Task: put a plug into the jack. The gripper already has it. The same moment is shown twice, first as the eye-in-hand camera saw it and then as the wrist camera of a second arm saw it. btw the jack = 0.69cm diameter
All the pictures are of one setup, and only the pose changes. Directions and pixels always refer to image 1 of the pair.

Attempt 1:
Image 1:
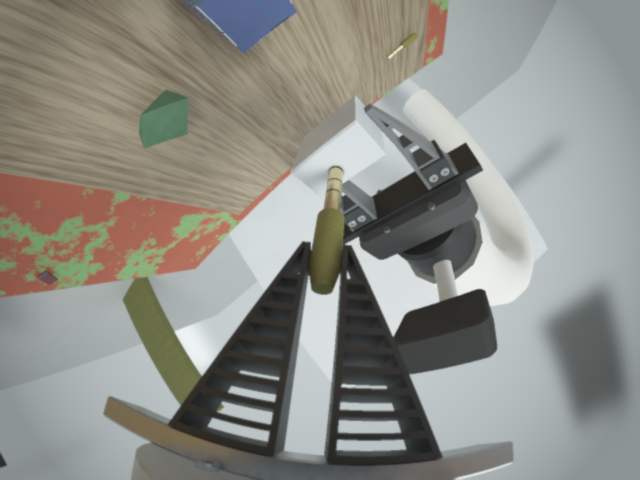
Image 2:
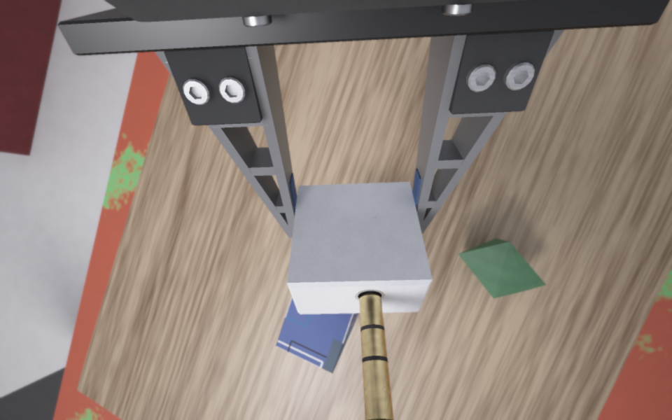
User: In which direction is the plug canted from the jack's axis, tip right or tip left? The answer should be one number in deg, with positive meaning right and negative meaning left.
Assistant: 0
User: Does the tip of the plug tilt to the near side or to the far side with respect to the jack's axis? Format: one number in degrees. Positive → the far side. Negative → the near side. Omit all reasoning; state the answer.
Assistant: 0
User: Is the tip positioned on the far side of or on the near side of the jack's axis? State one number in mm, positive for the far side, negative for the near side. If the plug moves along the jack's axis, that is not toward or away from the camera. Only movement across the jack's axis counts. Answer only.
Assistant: 0.0
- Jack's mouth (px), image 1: [336, 172]

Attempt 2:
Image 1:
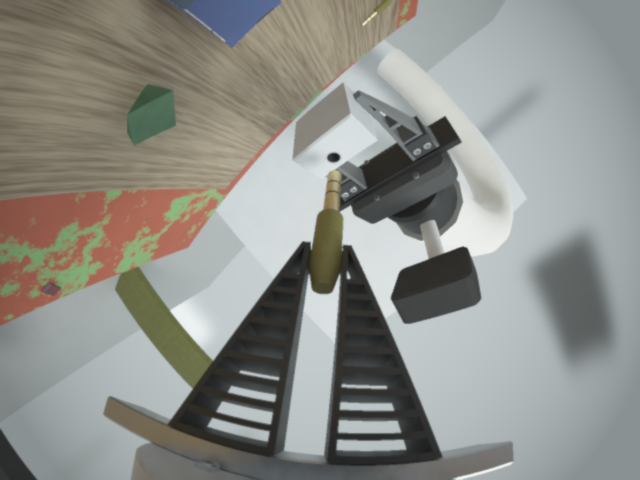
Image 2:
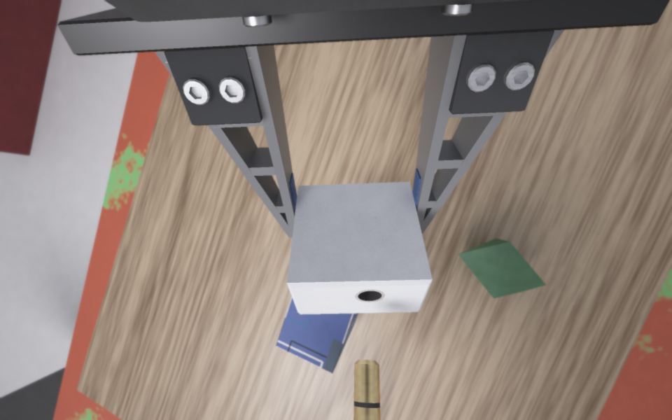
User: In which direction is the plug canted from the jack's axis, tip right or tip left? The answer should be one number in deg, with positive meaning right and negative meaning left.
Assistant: 5
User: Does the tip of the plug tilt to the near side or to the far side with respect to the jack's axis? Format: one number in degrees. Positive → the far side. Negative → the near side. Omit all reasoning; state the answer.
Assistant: 12
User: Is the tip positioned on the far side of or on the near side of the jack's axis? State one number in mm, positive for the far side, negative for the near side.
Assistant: -3.2
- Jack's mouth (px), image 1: [333, 157]
